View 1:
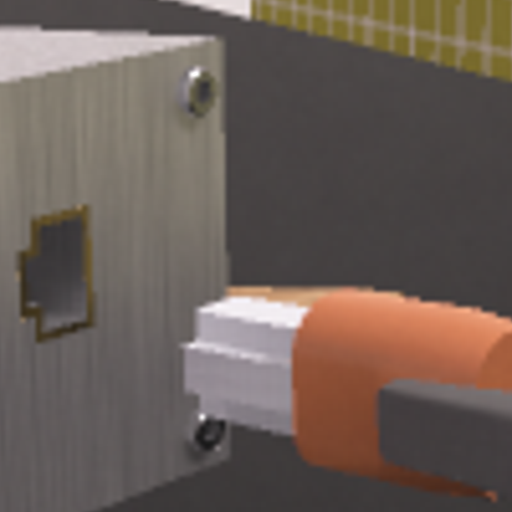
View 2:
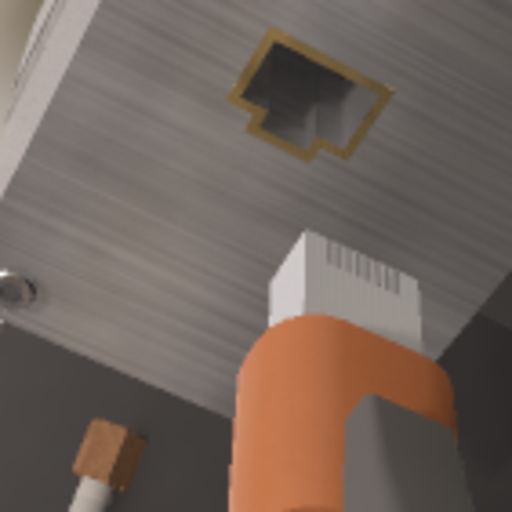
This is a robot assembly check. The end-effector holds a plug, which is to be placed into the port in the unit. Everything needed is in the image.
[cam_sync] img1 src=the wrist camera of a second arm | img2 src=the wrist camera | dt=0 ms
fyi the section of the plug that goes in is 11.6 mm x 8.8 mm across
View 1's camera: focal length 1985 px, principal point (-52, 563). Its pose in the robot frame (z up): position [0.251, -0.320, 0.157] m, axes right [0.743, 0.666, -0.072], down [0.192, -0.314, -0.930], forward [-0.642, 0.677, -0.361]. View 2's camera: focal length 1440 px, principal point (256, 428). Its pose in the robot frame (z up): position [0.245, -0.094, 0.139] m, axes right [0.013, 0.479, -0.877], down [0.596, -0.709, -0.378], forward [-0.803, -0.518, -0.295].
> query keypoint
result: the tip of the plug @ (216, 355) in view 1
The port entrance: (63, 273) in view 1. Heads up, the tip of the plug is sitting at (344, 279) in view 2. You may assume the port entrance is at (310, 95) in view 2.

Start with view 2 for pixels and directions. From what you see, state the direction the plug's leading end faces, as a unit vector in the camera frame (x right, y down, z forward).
[0.04, -0.67, 0.74]

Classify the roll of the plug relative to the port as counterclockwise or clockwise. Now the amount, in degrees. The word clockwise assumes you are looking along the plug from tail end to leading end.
Counterclockwise, 1°

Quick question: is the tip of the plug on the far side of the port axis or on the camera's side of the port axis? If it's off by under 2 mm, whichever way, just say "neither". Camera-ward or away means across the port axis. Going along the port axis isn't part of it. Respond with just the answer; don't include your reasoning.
Far side

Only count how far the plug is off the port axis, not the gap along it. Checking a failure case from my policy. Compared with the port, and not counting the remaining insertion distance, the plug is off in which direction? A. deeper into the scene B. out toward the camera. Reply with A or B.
A

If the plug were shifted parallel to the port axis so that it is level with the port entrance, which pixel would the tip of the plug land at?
(342, 135)

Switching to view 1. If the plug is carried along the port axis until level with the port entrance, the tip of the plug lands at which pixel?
(51, 322)

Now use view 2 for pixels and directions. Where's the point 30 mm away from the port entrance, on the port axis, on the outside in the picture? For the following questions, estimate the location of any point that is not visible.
(305, 267)

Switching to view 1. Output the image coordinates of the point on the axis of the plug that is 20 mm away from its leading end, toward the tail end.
(368, 385)

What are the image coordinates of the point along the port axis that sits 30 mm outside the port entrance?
(263, 308)

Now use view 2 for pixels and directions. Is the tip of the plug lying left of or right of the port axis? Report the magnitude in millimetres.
Right, 3.4 mm

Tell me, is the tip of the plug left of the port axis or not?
No

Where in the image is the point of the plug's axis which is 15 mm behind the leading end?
(345, 385)

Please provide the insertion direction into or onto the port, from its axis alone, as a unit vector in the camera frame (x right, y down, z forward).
[0.04, -0.67, 0.74]

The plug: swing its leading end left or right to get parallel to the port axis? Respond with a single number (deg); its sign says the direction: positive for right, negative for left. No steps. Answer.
0

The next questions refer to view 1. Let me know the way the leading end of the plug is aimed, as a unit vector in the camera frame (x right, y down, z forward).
[-0.67, -0.22, 0.71]

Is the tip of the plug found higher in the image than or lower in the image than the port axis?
Lower
